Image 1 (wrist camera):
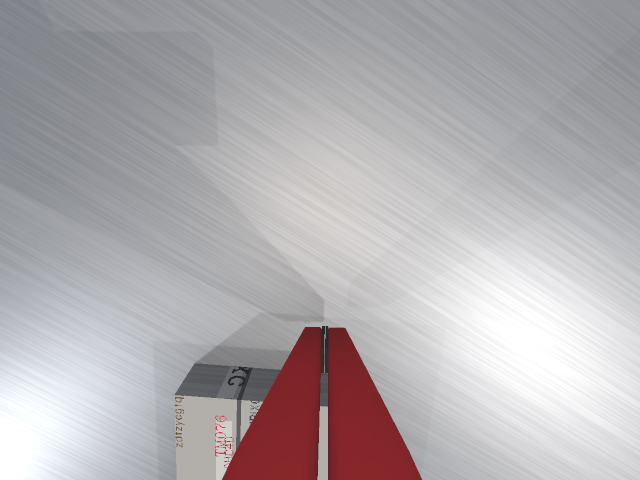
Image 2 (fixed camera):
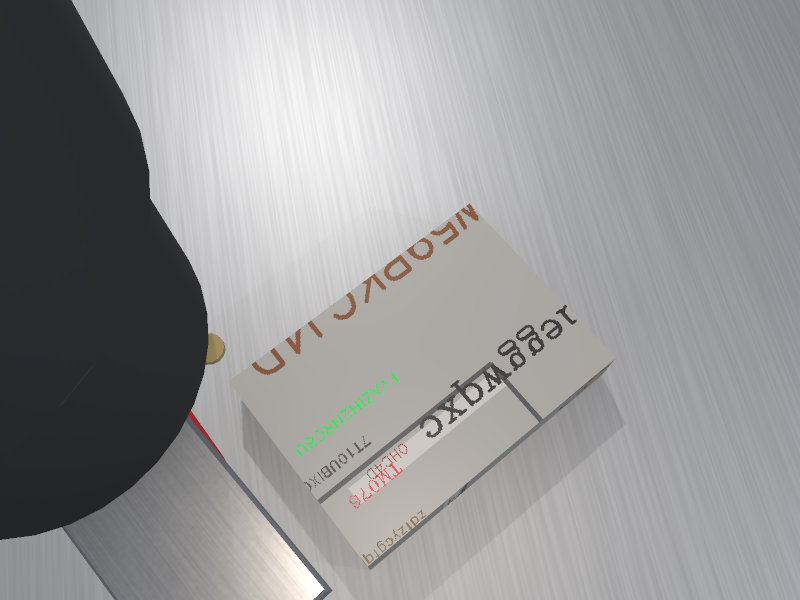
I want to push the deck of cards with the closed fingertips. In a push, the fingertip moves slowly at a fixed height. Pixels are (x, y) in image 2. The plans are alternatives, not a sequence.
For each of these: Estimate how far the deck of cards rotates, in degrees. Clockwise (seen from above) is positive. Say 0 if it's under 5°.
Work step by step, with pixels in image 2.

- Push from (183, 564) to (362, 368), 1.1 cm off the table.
Center of mass: (422, 378)
Looking along the push, its line passes 1.6 cm left of the center of mass.
Pushing on the left turns it clockwise.
Answer: 9

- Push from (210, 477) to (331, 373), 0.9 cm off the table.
Center of mass: (422, 378)
Looking along the push, its line passes 2.0 cm left of the center of mass.
Pushing on the left turns it clockwise.
Answer: 10

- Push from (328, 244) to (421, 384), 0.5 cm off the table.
Center of mass: (422, 378)
Looking along the push, its line passes 0.1 cm right of the center of mass.
That leaves almost no lever to turn it.
Answer: 0

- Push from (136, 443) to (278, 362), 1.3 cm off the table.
Center of mass: (422, 378)
Looking along the push, its line passes 2.7 cm left of the center of mass.
Pushing on the left turns it clockwise.
Answer: 8
